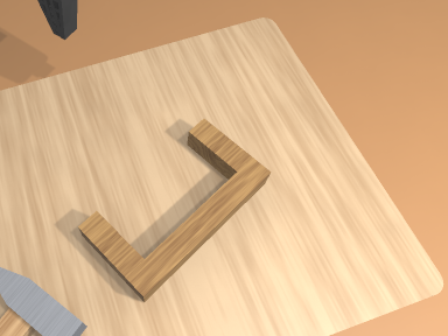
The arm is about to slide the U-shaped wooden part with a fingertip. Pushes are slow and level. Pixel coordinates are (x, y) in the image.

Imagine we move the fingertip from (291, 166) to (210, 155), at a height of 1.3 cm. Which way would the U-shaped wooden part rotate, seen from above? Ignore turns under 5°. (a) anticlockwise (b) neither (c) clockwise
a
